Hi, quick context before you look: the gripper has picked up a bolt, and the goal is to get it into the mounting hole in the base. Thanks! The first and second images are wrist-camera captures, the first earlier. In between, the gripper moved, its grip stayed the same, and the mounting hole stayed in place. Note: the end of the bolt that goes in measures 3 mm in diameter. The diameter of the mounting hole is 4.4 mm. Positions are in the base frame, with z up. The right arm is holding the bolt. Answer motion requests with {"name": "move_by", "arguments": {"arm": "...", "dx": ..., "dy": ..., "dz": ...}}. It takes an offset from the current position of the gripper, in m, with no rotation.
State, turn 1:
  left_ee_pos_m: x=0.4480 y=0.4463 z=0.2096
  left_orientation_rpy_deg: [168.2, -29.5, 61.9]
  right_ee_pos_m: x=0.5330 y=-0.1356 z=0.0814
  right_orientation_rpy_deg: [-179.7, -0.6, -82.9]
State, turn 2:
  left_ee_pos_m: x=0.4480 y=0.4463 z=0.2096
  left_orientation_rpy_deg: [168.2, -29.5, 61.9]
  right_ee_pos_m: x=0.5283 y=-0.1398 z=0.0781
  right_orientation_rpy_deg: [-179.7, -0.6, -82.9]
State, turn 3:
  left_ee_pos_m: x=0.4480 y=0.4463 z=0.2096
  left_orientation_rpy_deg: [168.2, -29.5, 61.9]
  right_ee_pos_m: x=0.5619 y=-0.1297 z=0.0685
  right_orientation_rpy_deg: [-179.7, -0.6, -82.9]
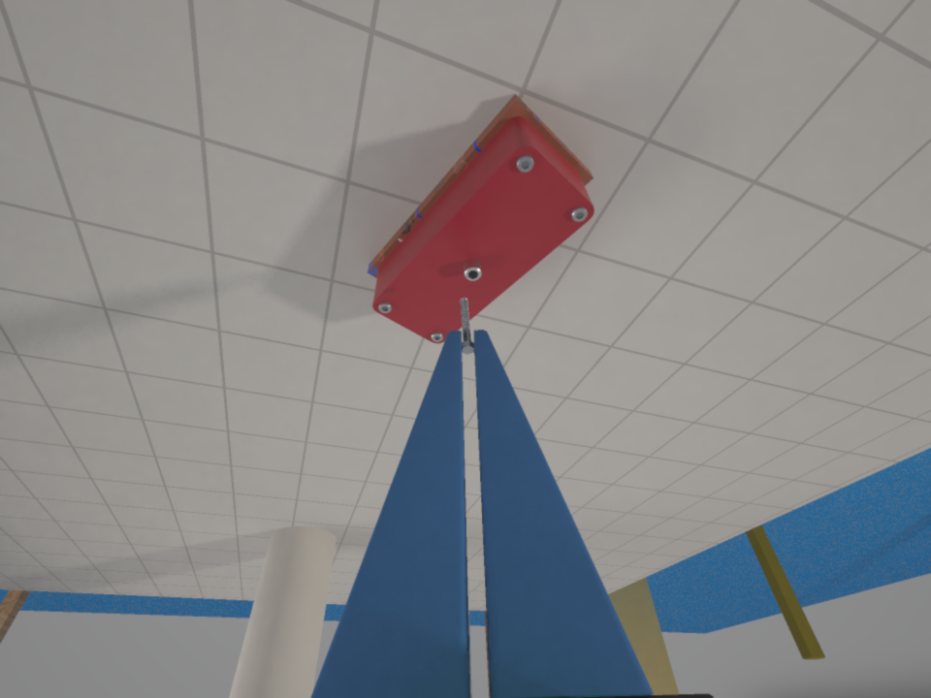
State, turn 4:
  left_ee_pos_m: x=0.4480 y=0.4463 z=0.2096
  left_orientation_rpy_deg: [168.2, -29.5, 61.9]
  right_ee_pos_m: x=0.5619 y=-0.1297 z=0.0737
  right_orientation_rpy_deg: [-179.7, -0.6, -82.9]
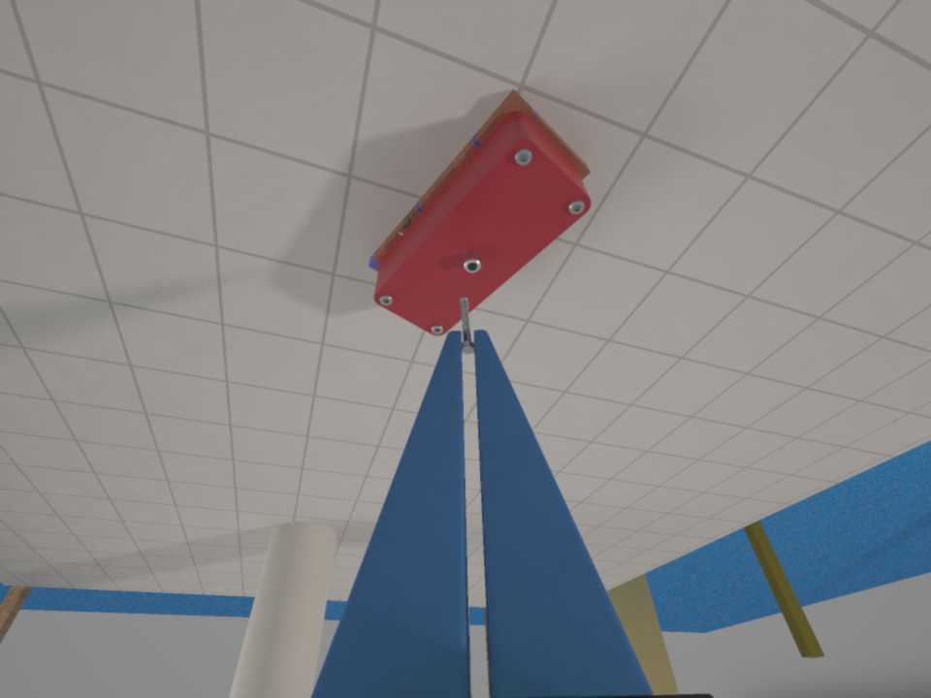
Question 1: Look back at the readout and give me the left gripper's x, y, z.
x=0.4480 y=0.4463 z=0.2096
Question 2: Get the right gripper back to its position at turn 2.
{"name": "move_by", "arguments": {"arm": "right", "dx": -0.0336, "dy": -0.0101, "dz": 0.0044}}
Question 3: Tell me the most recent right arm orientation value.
[-179.7, -0.6, -82.9]
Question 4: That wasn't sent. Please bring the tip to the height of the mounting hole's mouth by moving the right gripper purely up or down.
{"name": "move_by", "arguments": {"arm": "right", "dx": 0.0000, "dy": 0.0000, "dz": -0.0152}}
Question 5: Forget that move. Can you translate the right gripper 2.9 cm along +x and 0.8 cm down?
{"name": "move_by", "arguments": {"arm": "right", "dx": 0.0290, "dy": 0.0000, "dz": -0.0080}}
